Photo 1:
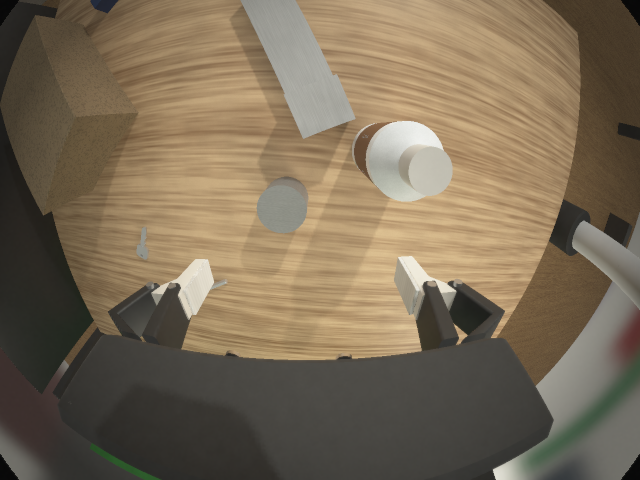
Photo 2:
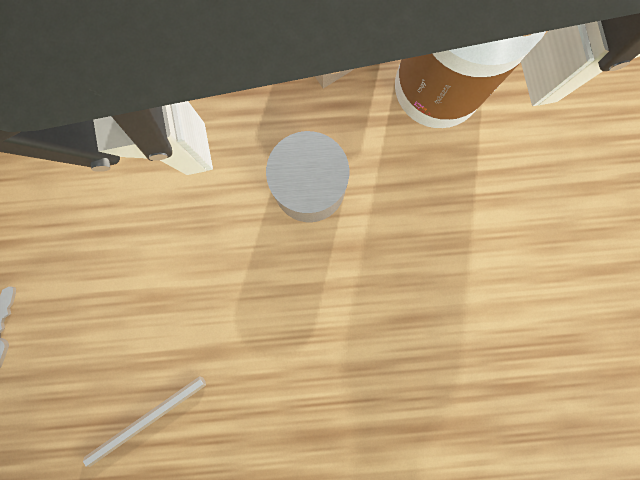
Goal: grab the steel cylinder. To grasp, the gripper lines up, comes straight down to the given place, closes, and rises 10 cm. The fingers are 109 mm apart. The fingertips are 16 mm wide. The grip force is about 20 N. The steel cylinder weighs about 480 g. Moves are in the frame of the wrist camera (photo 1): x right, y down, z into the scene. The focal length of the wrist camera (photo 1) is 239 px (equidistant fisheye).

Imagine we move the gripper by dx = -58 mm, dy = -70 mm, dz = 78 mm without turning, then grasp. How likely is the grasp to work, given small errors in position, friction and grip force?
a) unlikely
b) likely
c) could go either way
a

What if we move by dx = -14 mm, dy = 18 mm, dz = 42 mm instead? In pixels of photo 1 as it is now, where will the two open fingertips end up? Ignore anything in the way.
(219, 286) and (360, 285)

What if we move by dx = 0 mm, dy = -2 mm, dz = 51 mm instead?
(238, 261) and (375, 259)
